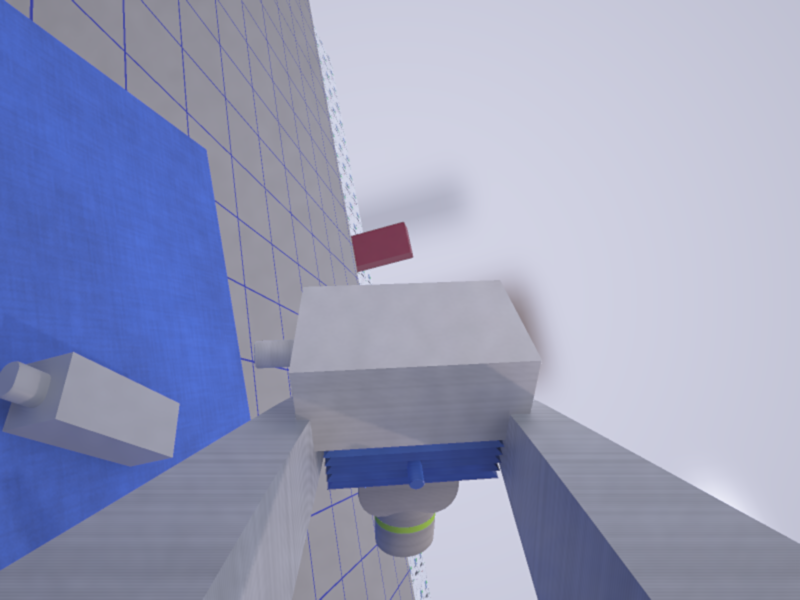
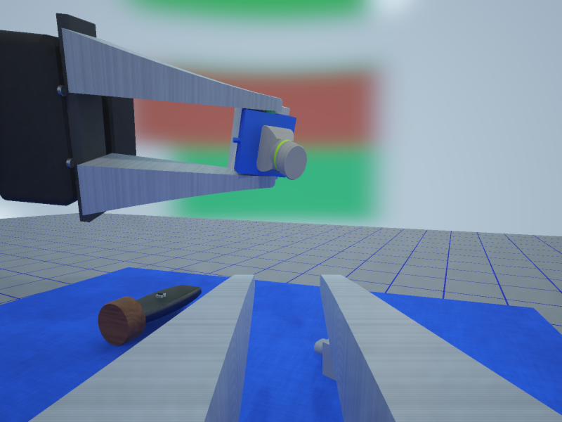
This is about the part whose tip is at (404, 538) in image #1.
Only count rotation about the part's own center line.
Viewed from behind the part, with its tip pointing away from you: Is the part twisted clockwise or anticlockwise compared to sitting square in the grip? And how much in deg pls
anticlockwise, 5 degrees
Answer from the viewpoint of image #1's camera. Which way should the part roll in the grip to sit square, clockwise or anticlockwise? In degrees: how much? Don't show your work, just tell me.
clockwise, 5 degrees
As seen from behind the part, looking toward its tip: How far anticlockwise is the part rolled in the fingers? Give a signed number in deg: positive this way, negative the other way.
5
